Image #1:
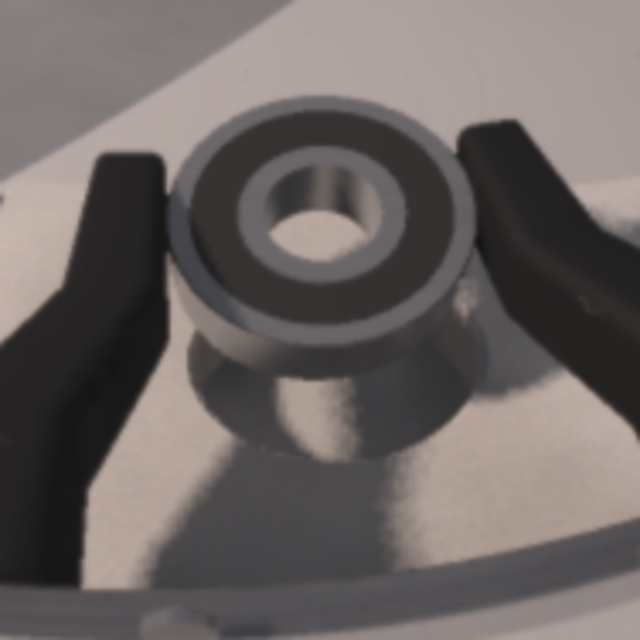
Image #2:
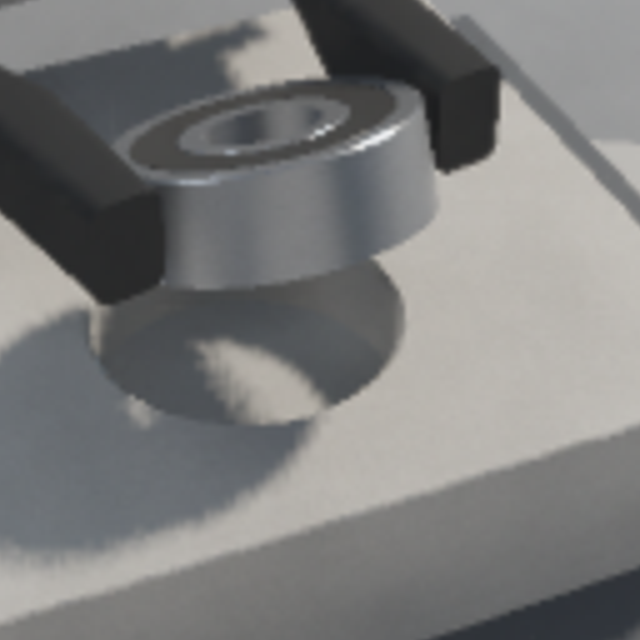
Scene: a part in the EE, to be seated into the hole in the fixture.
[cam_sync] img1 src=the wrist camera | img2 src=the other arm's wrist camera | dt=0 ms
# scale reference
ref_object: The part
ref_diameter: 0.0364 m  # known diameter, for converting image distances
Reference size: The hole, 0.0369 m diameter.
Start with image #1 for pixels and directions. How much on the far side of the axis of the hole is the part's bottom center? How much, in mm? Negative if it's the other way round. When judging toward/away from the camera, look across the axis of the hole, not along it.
+4

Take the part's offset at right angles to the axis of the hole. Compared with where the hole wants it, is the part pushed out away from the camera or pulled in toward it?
Pushed out

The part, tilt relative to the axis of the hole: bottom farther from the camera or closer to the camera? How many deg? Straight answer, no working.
21 degrees farther

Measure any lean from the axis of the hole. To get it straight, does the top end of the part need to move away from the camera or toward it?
Away
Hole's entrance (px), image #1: (338, 353)
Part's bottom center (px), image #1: (317, 255)
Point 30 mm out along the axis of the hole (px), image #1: (345, 191)
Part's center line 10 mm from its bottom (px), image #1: (321, 220)
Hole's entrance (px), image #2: (244, 316)
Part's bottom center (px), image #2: (283, 227)
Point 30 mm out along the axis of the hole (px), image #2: (241, 107)
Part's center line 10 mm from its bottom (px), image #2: (266, 145)
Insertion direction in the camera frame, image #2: [0.01, 0.78, 0.63]
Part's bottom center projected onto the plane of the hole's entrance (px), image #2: (283, 330)
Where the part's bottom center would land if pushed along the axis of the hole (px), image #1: (315, 331)

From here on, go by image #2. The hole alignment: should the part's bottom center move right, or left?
Left
